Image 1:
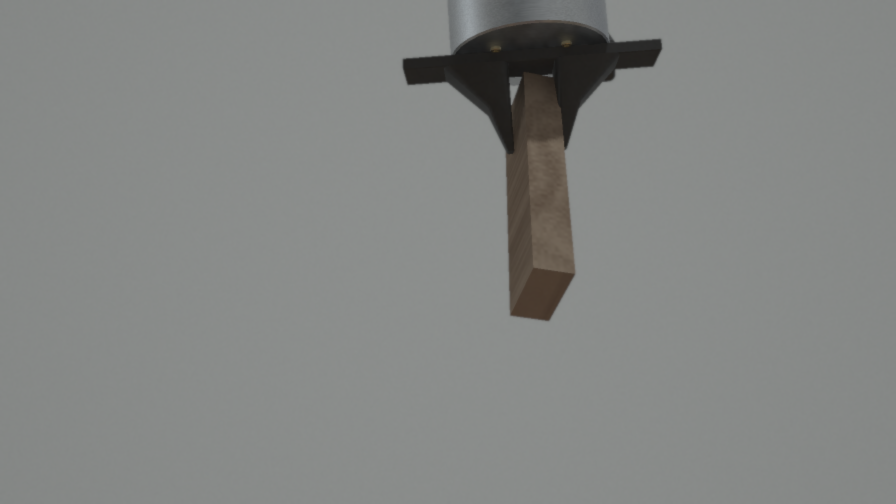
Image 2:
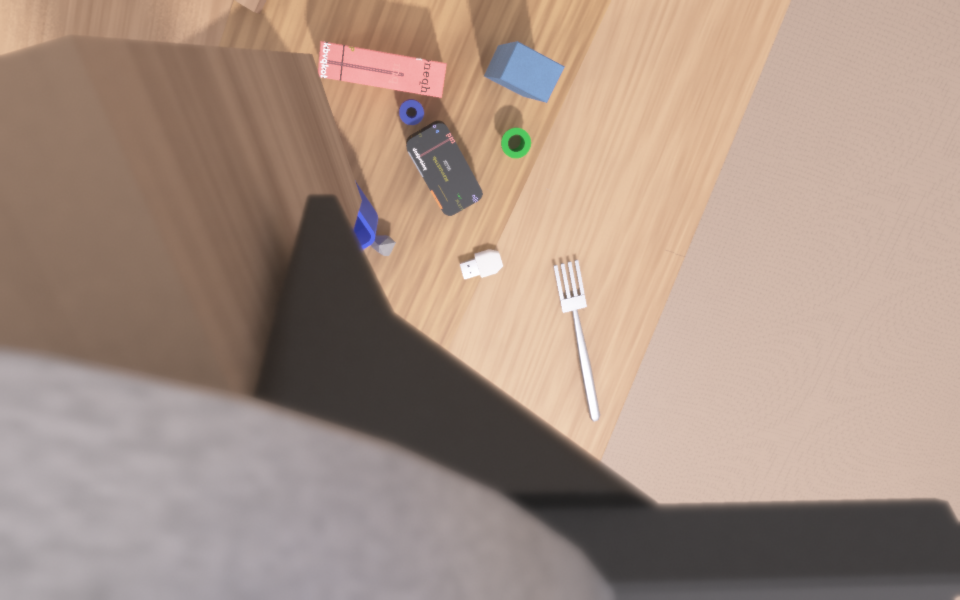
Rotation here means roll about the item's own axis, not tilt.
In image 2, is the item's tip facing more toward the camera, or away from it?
Away

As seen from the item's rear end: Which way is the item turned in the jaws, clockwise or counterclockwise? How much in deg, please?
Counterclockwise, 16.2°
